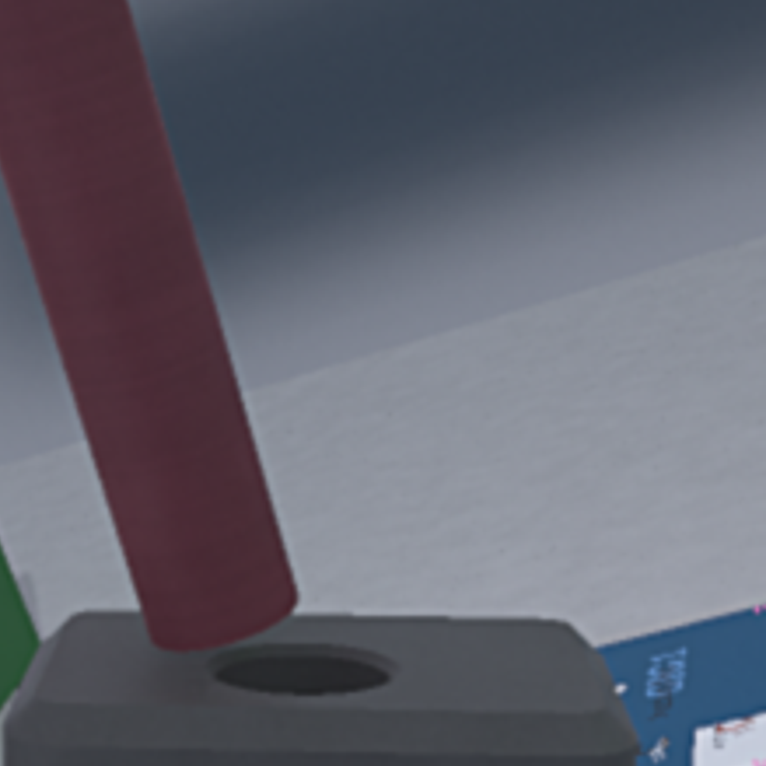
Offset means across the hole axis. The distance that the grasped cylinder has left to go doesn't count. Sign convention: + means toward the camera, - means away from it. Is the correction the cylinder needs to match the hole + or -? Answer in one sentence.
The correction is +.
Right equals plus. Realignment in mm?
5.1 mm
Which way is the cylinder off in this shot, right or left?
It's off to the left.
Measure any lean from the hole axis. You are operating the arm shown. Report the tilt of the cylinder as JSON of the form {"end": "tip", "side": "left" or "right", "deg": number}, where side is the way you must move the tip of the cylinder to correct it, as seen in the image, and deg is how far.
{"end": "tip", "side": "left", "deg": 16}
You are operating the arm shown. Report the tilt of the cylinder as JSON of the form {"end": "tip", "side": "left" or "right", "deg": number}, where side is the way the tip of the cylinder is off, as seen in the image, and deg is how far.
{"end": "tip", "side": "right", "deg": 16}
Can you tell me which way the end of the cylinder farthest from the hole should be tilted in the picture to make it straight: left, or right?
Right
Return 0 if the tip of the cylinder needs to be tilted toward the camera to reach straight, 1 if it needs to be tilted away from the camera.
0
